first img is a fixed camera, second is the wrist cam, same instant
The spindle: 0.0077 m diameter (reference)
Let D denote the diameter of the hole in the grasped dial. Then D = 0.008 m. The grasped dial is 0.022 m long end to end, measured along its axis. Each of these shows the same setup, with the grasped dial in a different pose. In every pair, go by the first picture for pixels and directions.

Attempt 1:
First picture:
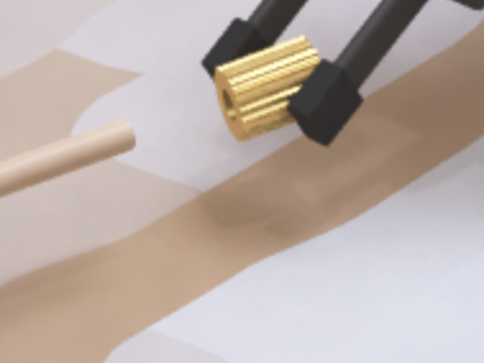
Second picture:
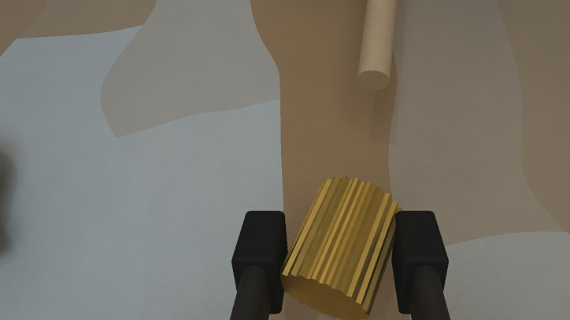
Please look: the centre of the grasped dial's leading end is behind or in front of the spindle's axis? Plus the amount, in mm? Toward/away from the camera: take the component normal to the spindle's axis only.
1 mm behind
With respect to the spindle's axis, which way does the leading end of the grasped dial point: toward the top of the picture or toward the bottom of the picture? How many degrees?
1° down
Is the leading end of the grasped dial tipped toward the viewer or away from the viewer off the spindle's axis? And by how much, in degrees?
17° away
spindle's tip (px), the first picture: (126, 134)
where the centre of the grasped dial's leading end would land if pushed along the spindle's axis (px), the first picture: (126, 142)

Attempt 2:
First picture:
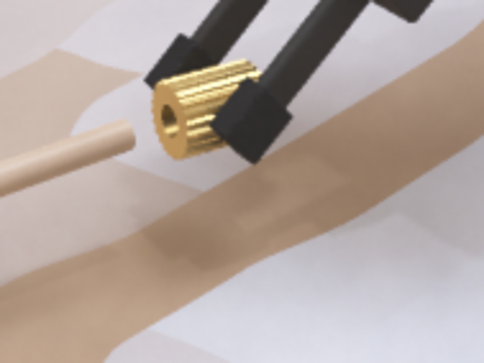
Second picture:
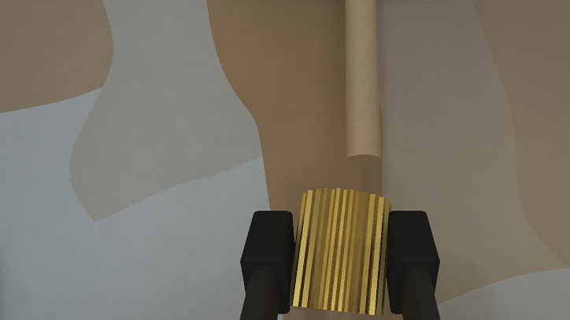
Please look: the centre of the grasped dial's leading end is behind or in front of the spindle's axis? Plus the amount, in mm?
4 mm in front
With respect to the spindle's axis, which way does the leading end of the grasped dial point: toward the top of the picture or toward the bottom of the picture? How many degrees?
4° up
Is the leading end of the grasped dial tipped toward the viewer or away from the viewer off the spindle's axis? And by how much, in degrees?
5° away
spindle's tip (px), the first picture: (126, 134)
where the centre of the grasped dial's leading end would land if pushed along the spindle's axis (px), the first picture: (135, 133)

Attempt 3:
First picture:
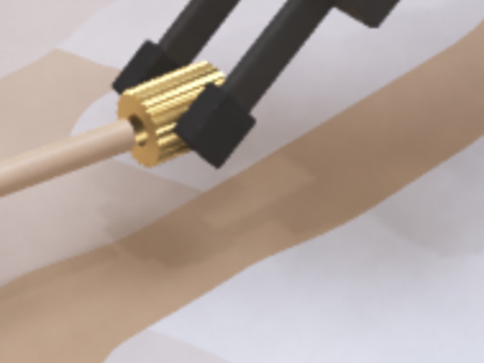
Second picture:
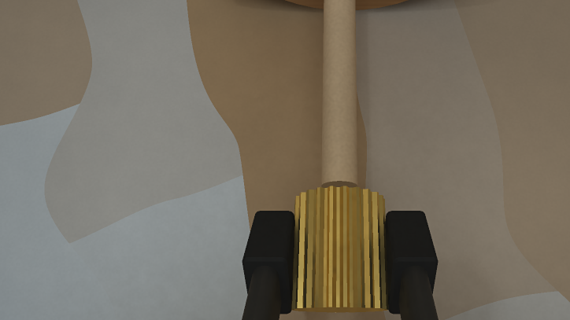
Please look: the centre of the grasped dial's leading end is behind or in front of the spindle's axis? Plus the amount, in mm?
0 mm
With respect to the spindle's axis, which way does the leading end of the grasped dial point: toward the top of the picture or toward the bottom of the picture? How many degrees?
2° down
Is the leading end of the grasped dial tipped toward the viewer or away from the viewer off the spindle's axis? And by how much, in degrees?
2° away
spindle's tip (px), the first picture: (126, 134)
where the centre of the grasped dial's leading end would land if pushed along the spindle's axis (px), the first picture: (126, 134)
